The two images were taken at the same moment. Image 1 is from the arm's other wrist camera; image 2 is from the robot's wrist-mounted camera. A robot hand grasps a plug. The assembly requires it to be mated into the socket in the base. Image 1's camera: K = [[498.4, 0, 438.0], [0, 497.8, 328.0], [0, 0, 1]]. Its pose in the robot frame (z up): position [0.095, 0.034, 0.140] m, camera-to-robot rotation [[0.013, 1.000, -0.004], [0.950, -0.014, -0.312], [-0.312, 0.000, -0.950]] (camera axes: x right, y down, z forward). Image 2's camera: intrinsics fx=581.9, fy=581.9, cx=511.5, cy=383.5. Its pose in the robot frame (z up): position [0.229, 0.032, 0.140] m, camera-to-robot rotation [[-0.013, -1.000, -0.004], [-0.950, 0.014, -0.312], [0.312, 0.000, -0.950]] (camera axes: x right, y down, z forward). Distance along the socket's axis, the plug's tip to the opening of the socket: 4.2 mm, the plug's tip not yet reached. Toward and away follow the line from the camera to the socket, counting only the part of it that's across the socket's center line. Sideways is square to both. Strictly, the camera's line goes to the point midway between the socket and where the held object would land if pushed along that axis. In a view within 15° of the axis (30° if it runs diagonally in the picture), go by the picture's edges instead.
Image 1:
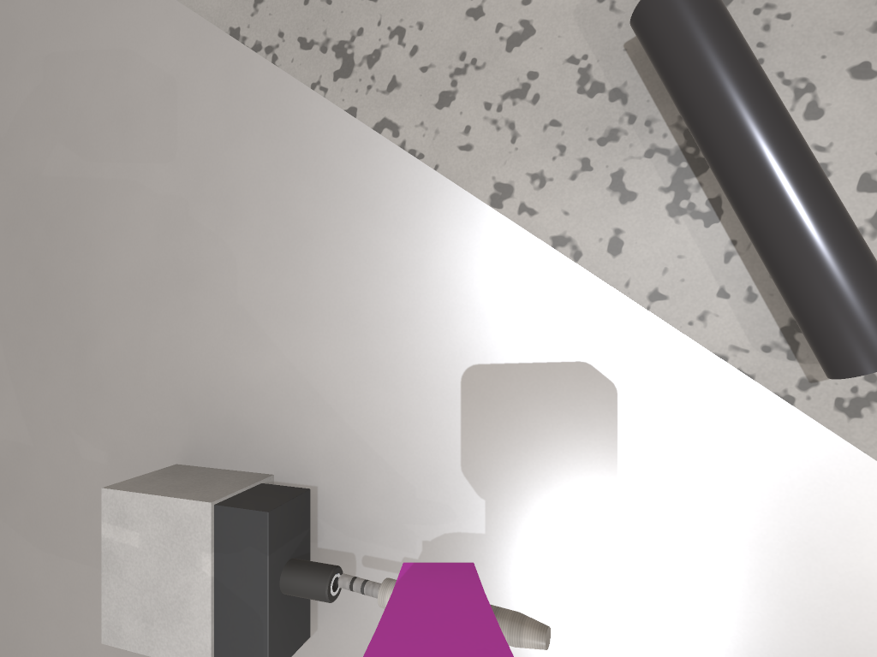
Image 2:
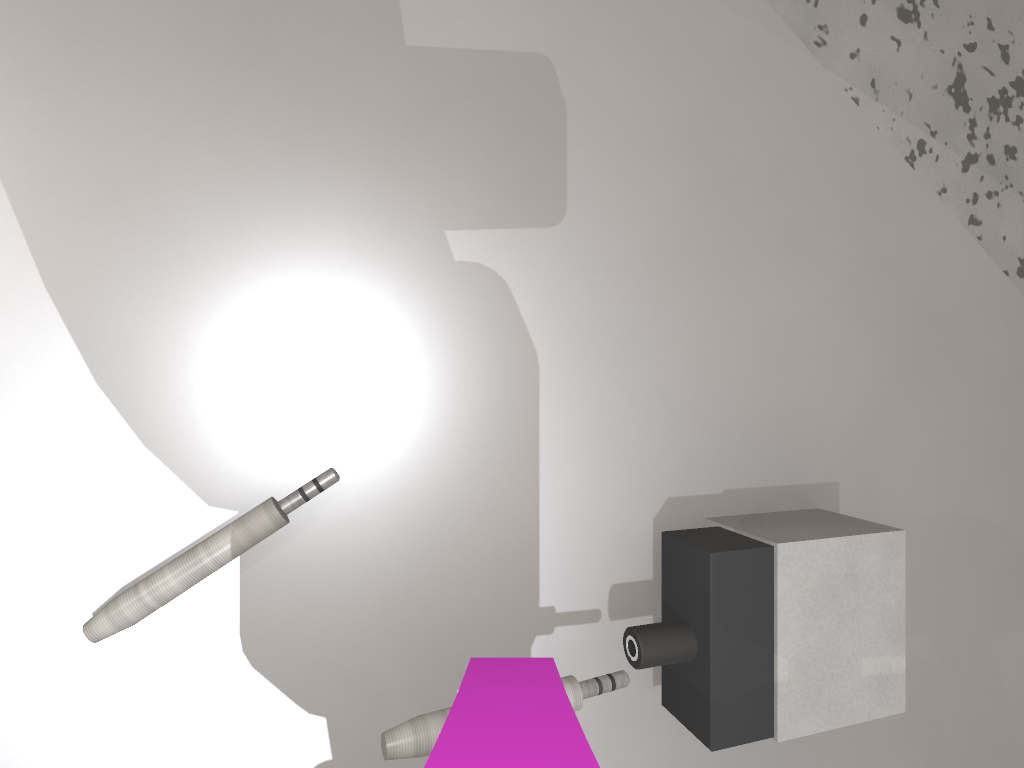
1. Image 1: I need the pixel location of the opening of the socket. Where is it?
(335, 584)
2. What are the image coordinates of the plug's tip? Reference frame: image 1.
(340, 580)
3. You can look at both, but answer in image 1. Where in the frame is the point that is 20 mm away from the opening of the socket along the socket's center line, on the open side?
(402, 596)
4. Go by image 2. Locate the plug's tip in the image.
(626, 677)
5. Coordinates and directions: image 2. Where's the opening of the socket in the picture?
(631, 648)
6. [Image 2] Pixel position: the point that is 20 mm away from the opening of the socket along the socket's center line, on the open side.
(554, 660)
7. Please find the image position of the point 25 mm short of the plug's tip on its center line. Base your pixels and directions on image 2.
(529, 705)
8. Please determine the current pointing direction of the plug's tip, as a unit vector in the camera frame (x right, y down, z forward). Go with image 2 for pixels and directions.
[0.89, 0.00, 0.45]
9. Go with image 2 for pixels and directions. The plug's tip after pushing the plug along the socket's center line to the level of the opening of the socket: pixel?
(642, 675)
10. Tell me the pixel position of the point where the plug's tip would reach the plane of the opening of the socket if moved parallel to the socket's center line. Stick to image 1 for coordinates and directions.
(326, 577)
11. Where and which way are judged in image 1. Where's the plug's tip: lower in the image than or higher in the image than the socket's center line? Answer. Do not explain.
Higher
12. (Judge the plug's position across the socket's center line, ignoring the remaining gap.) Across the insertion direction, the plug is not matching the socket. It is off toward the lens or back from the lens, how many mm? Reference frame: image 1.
Toward the lens, 6.2 mm.
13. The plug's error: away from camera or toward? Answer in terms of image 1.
Toward the camera.
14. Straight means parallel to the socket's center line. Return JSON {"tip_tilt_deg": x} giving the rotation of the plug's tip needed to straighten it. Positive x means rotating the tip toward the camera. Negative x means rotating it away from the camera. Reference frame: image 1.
{"tip_tilt_deg": 7}
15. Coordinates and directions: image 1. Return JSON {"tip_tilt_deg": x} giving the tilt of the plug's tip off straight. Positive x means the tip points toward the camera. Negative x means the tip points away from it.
{"tip_tilt_deg": -7}
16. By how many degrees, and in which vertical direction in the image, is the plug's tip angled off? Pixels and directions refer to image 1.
4° up
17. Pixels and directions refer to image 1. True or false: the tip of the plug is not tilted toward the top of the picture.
False
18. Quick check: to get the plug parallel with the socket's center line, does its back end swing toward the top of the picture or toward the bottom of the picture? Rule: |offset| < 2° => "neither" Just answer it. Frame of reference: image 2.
Up
